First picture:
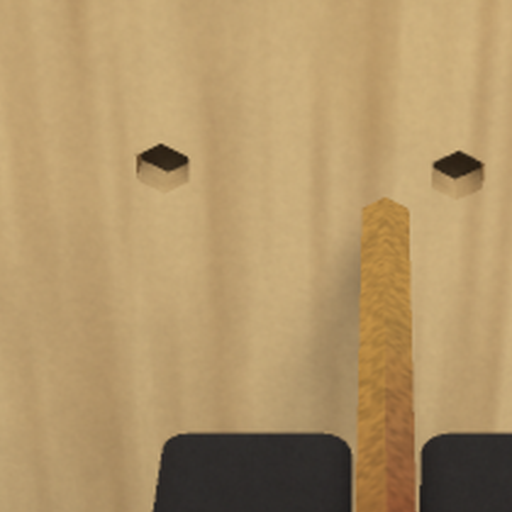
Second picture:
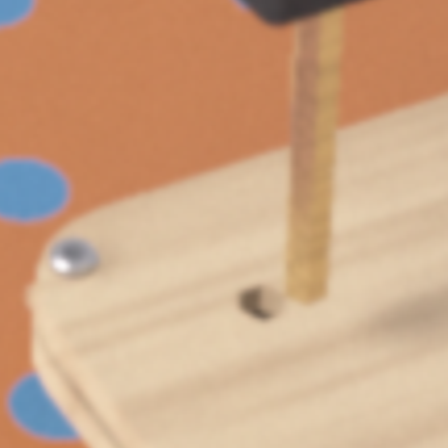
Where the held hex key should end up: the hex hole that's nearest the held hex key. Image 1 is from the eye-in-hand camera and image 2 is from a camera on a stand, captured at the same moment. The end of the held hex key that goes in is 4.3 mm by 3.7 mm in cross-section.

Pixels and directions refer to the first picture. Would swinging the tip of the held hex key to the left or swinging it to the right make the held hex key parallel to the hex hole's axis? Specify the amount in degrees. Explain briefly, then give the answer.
Tip at [385, 218]
30 mm back along its center line: [385, 453]
If it were straight, that would be at [385, 478]
The difference has a component of 1.6 px to the right
At about 15.3 px/mm, that's 1.6 / 15.3 = 0.1 mm
Its rear end leans asin(0.1 / 30) = 0° that way
Answer: 0 deg
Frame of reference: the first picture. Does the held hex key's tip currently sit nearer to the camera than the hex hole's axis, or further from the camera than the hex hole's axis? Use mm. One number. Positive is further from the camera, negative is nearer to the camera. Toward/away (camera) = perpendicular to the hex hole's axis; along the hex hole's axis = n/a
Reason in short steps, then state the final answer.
The first picture: tip at [385, 218], hex hole at [457, 175]
The second picture: tip at [305, 290], hex hole at [263, 302]
Let g be the gap along the axis, d the offset away from the first picture's camera, and s the offset to the right in the first picture
s ≈ -6.0 mm
In the first picture it looks 3.0 mm out along the axis: 0.55 g + 0.83 d + 0.03 s = 3.0
In the second picture it looks 3.5 mm across the axis (right is positive): 0.77 d - 0.64 s = 3.5
Solving: g = 6.4 mm, d = -0.4 mm
Answer: -0.4
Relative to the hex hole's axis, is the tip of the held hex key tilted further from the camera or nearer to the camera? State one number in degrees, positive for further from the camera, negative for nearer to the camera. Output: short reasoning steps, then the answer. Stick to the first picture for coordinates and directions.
If it were straight, the held hex key would be seen about 35° from end-on
It's seen about 31° from end-on
Its rear end leans 35 - 31 = 4° nearer to the camera, so its tip points further from the camera
Answer: +4
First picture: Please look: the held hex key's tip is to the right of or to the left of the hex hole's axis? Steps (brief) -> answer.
Tip at [385, 218], hex hole at [457, 175]
Gap along the axis ≈ 6.5 mm
Pushed straight in, it lands at [385, 173]
Its miss has a component of 72.3 px to the left
Scale that way ≈ 12.07 px/mm
Offset = 72.3 / 12.07 = 6.0 mm
Answer: Left
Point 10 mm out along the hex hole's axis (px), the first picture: [462, 245]
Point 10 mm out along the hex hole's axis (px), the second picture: [273, 218]
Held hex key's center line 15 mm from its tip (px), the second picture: [311, 163]
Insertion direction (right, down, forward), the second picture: [0.00, 0.77, 0.64]
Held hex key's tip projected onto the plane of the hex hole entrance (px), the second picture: [298, 344]
